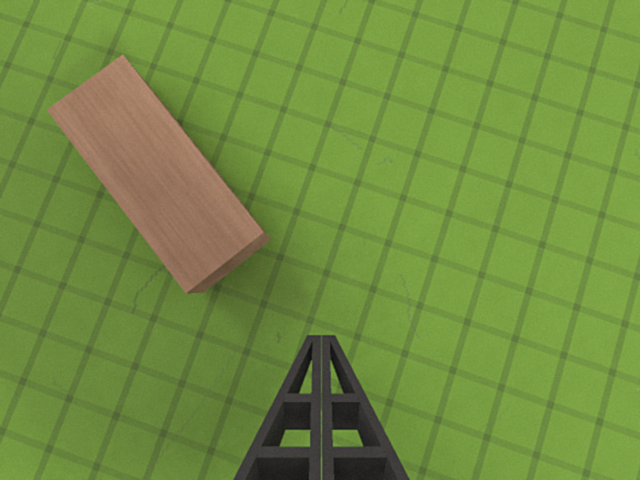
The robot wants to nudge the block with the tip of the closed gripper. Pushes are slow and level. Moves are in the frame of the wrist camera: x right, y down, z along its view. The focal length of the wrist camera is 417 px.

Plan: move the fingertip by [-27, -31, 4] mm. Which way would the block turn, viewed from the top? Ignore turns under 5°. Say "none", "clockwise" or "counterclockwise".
none

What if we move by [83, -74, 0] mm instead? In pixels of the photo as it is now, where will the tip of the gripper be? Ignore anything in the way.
[627, 68]

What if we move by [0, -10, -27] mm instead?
[321, 326]
